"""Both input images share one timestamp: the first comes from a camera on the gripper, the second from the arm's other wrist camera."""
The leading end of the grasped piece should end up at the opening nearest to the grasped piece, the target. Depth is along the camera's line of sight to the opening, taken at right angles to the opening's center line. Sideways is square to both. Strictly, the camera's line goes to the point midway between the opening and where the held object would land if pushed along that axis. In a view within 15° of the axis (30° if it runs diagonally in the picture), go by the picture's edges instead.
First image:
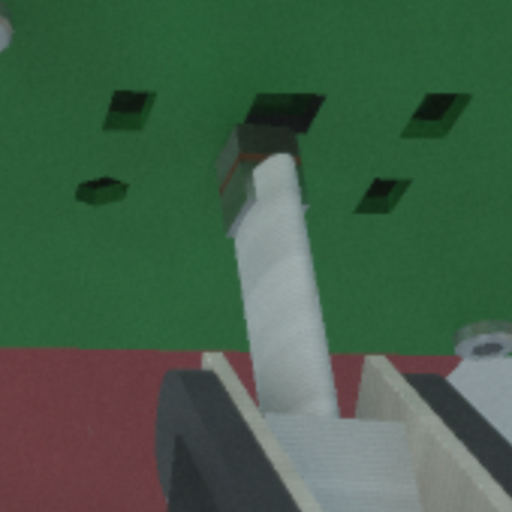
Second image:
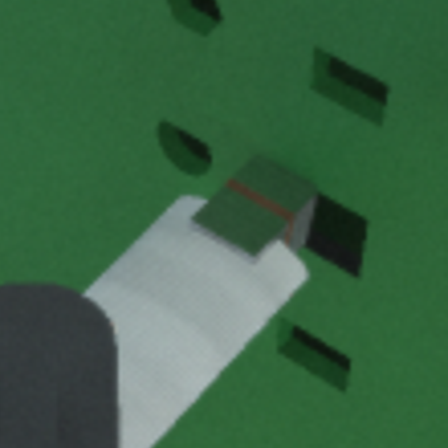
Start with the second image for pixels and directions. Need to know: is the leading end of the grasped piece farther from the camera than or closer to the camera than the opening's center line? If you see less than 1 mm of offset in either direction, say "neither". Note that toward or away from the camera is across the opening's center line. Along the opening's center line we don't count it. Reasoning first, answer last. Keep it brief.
The second image: tip at [285, 194], opening at [329, 230]
The first image: tip at [253, 141], opening at [282, 113]
Let g be the gap along the axis, d the offset away from the second image's camera, and s the offset downward in the second image
s ≈ -3.8 mm
In the second image it looks 0.6 mm out along the axis: 0.8 g + 0.61 d + 0.01 s = 0.6
In the first image it looks -2.6 mm across the axis (right is positive): 0.65 d + 0.76 s = -2.6
Solving: g = 0.5 mm, d = 0.4 mm
Answer: neither
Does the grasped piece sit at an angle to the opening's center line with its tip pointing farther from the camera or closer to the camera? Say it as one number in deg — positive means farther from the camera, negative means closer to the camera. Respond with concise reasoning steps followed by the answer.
If it were straight, the grasped piece would be seen about 53° from end-on
It's seen about 50° from end-on
Its tail end leans 53 - 50 = 3° closer to the camera, so its tip points farther from the camera
Answer: 3
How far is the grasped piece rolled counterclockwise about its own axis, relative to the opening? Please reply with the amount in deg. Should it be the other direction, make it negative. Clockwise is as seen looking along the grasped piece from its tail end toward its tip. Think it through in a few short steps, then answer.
Across its tip, its midline runs from [257, 178] to [312, 209]
Matched to the opening, that would run from [257, 180] to [313, 207]
So it's rolled about 5° clockwise
Answer: -5
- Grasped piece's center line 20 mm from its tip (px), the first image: [286, 344]
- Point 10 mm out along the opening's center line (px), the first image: [297, 218]
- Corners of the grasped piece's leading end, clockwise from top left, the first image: [237, 122], [289, 127], [270, 160], [219, 155]
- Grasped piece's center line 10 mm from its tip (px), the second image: [201, 280]
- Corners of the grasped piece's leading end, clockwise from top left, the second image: [262, 155], [318, 186], [307, 232], [252, 201]
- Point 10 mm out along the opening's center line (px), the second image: [236, 313]
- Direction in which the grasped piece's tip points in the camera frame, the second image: [0.60, -0.62, 0.50]
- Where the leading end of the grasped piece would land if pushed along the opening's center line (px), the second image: [288, 191]
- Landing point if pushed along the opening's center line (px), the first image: [253, 138]
